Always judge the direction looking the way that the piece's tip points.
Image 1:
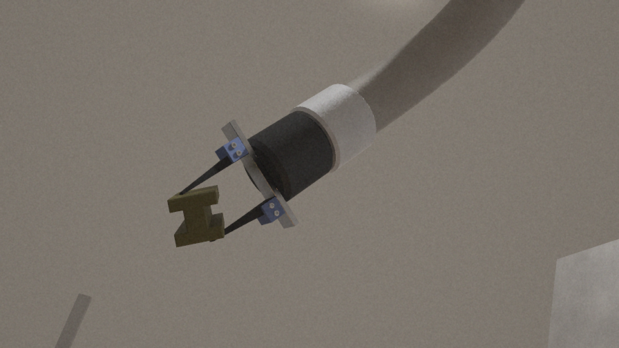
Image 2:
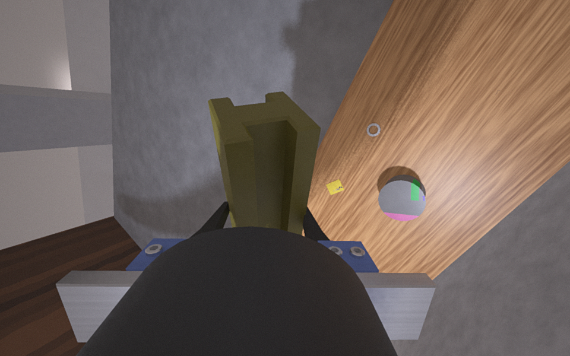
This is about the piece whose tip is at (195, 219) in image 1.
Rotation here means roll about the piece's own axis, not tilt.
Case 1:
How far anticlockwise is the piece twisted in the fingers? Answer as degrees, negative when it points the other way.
+21
